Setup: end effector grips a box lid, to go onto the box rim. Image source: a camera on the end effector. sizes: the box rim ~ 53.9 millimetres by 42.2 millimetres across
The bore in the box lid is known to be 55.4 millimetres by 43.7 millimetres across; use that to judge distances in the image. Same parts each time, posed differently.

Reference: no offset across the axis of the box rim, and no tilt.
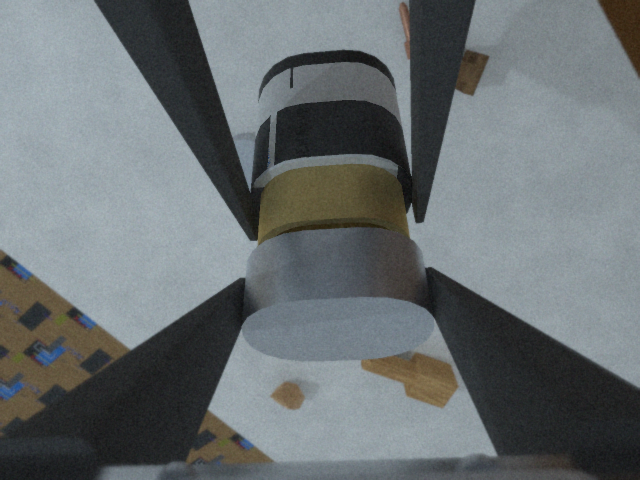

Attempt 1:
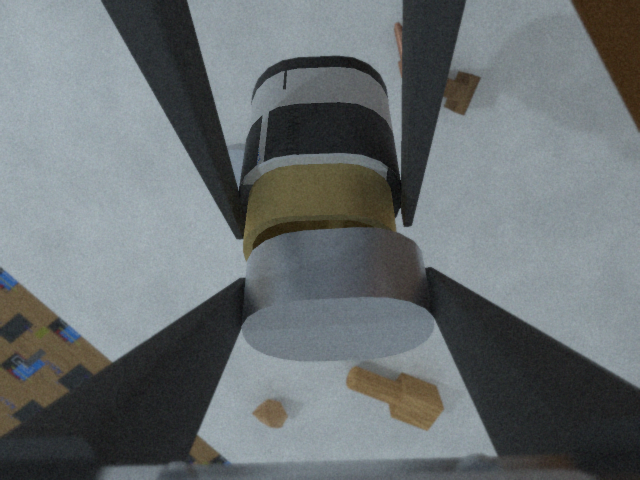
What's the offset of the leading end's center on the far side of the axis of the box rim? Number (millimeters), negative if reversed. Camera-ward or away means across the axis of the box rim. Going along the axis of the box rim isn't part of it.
2
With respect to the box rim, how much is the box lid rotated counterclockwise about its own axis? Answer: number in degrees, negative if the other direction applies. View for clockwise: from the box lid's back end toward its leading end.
2
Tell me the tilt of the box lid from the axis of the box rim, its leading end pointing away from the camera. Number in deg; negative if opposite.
-3
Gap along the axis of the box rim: 5 mm

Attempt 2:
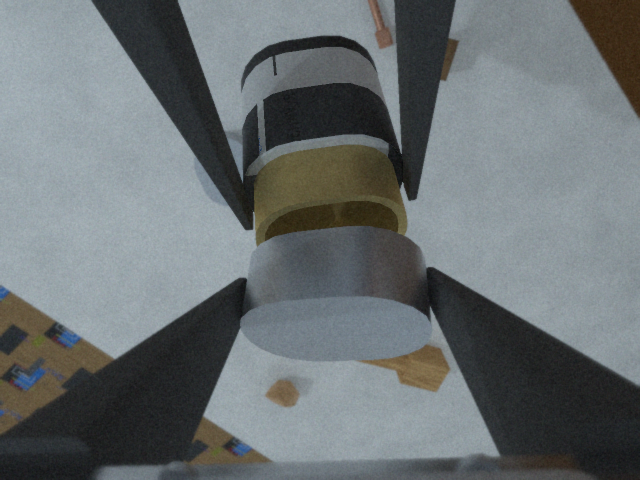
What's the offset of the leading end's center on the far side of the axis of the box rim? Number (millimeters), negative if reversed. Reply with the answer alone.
3
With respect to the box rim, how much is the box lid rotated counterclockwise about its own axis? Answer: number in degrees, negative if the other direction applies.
10
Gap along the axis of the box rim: 12 mm

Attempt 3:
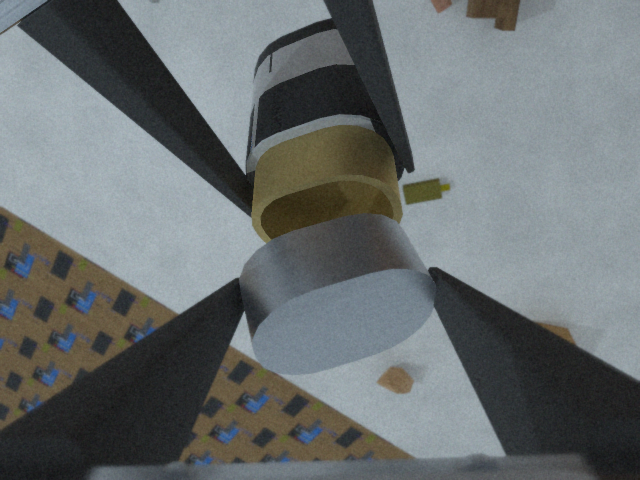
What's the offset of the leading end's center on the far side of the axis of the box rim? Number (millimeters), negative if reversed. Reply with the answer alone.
6
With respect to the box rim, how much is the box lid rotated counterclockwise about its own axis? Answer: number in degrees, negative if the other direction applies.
-18
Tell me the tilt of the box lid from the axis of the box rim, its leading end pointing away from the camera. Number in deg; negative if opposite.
8
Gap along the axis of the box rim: 17 mm

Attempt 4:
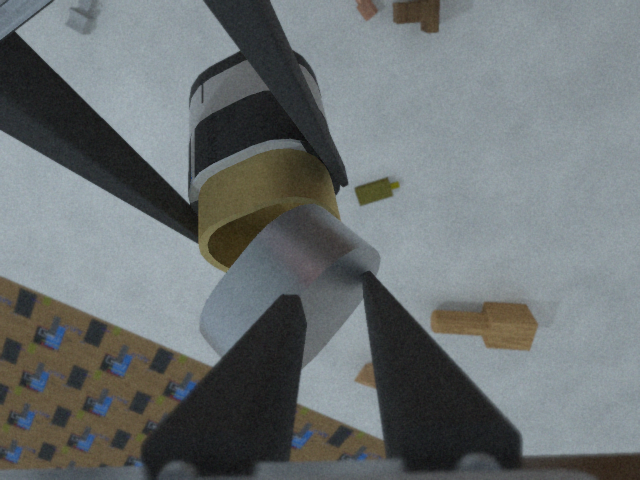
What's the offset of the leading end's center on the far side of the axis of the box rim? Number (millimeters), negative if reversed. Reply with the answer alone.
-3
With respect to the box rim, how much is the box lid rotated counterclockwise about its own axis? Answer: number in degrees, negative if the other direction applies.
5
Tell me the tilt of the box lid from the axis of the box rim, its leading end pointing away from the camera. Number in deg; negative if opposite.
2
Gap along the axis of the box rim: 17 mm

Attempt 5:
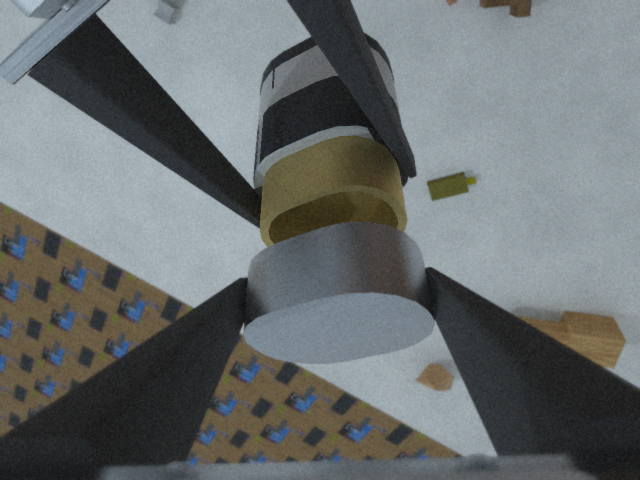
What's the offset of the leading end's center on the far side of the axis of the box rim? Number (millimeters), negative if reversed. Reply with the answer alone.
0
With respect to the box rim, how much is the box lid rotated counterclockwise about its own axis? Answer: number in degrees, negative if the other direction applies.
0
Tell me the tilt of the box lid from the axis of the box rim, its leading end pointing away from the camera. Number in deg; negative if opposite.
0
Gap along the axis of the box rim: 17 mm

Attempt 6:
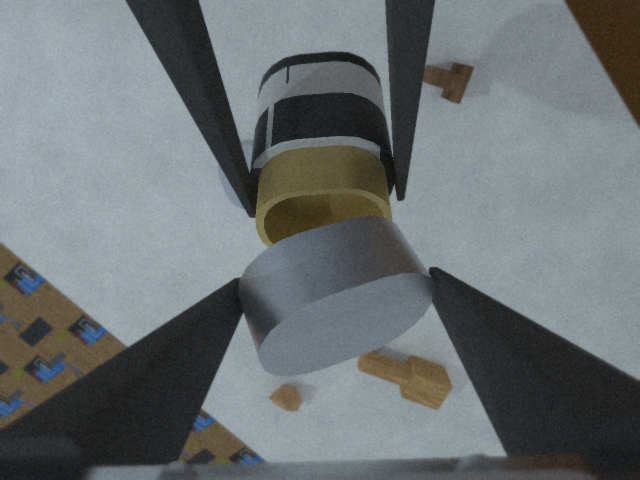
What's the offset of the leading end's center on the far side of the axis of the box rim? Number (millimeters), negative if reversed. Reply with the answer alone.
-8
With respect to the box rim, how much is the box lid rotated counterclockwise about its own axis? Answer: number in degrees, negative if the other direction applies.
-7
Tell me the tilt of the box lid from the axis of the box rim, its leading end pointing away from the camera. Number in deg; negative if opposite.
1
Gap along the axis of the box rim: 26 mm

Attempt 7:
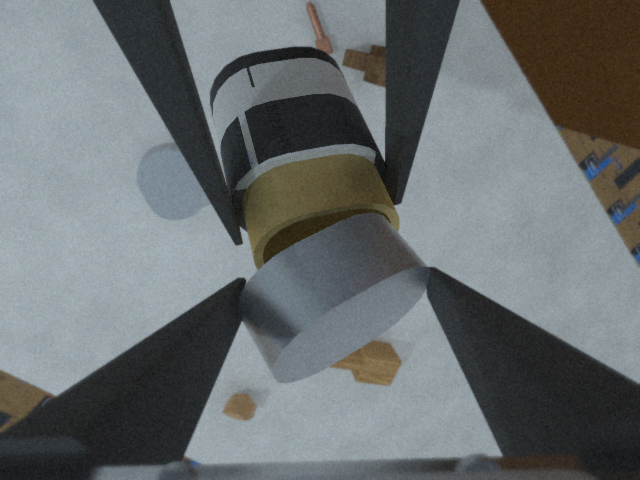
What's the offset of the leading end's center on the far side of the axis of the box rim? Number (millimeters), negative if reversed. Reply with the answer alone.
-1
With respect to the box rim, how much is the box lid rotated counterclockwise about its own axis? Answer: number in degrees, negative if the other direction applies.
0
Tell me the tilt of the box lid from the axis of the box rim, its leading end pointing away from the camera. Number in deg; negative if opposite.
-3
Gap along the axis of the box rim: 10 mm
